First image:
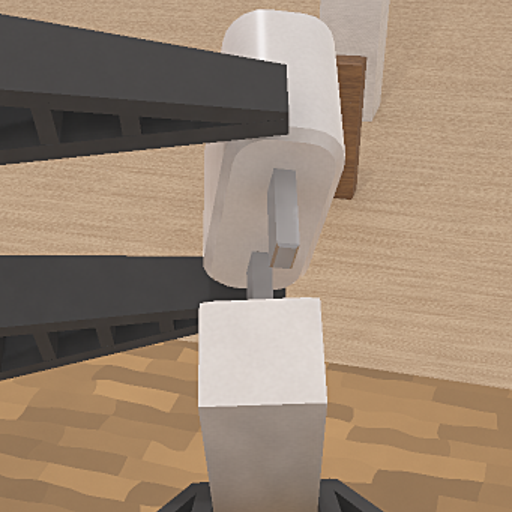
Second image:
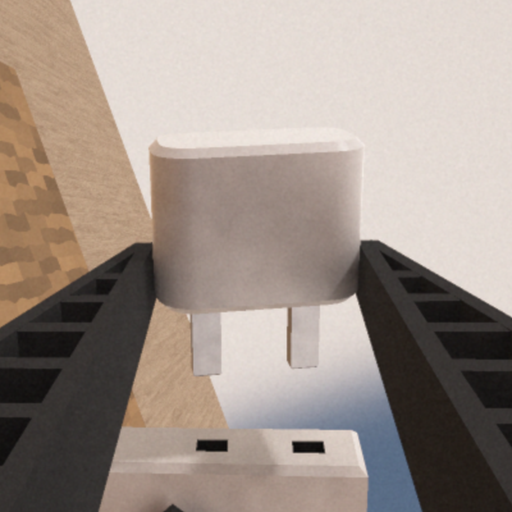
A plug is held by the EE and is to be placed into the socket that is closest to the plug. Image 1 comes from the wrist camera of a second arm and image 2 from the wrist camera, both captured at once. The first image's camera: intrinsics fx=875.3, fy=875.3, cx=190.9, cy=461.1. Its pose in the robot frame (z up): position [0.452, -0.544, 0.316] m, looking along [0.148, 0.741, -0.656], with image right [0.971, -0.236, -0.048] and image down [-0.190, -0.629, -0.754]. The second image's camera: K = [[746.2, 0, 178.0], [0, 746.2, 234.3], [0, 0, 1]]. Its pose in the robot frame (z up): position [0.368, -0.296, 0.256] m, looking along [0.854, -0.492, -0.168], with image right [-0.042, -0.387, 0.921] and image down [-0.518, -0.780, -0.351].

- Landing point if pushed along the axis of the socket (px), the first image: (275, 381)
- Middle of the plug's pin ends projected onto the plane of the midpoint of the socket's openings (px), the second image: (255, 440)
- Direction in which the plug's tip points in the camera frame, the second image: [0.03, 0.96, 0.29]
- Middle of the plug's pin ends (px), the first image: (272, 298)
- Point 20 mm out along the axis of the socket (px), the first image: (258, 288)
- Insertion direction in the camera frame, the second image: [0.04, 0.96, 0.29]

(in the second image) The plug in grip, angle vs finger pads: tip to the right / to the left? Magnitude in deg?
Left, 1°
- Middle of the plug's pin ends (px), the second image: (254, 368)
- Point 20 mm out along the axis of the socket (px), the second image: (259, 367)

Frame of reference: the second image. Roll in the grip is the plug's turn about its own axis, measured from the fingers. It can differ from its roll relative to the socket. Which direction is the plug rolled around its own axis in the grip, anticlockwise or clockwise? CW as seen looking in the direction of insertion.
Anticlockwise

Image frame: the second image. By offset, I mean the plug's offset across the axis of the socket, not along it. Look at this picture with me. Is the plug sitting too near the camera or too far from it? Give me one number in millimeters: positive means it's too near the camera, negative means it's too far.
-2.5 mm

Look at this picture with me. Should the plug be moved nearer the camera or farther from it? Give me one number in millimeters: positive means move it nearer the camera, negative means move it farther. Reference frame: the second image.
+2.5 mm
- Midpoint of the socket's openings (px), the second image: (259, 446)

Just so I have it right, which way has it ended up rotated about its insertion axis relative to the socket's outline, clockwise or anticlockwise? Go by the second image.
Anticlockwise

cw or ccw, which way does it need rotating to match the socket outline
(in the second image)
cw
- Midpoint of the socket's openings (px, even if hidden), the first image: (260, 379)

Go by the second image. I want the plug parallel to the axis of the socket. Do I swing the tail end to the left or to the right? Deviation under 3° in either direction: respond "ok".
ok

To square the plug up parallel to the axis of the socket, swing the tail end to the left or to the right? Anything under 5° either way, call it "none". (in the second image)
none
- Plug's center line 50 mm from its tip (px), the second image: (254, 149)
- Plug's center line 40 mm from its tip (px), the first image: (266, 142)

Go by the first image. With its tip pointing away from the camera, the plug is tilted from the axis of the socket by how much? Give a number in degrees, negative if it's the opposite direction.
1
